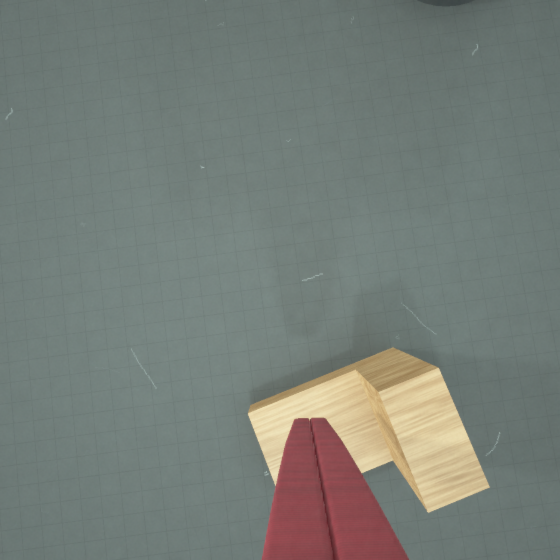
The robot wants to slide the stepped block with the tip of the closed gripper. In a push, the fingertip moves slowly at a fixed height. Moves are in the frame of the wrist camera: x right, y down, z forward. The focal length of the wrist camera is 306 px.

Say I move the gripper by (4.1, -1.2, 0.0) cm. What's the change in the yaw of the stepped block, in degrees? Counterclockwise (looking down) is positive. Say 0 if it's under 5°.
-20

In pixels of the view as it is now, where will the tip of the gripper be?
(399, 397)
